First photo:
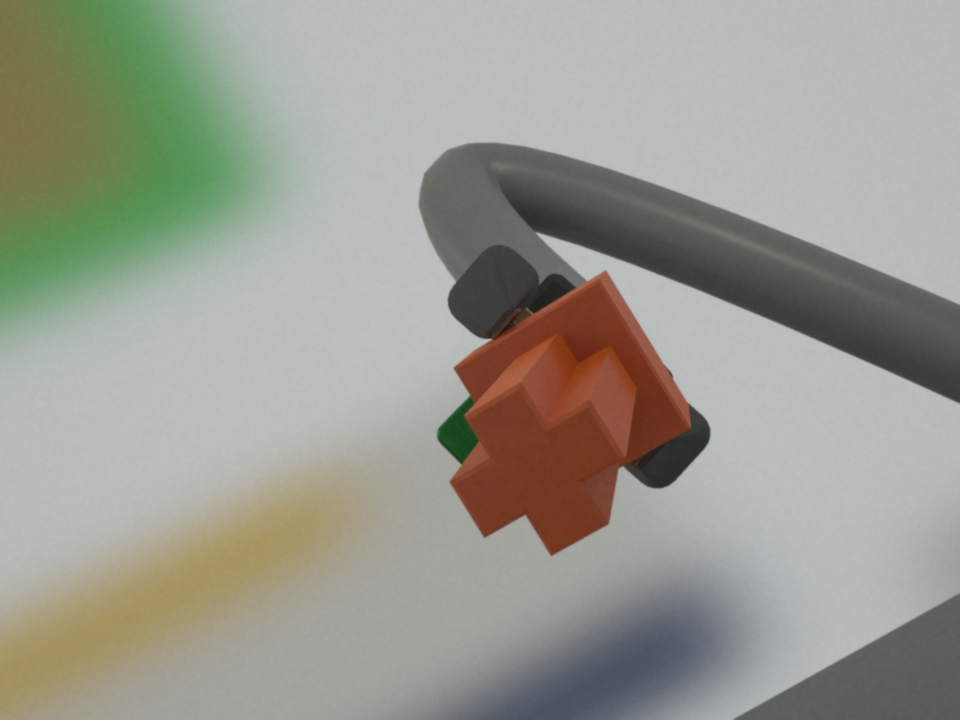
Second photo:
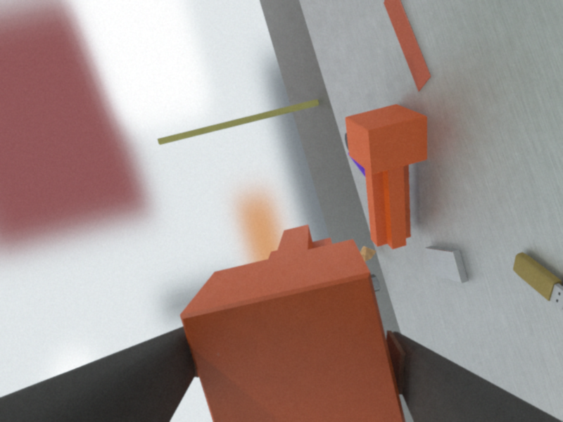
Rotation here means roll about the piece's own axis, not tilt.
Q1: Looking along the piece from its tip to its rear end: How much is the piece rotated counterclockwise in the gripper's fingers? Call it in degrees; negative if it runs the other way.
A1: -17.1
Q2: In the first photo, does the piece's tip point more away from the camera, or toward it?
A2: toward
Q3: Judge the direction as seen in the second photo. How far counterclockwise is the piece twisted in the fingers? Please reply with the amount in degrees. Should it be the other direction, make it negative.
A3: +17.1
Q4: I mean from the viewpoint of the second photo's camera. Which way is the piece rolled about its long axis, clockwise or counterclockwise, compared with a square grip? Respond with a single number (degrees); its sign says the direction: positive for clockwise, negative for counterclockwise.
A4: -17.1
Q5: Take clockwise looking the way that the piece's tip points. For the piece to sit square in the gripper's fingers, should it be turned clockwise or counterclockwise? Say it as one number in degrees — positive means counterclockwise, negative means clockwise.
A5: -17.1
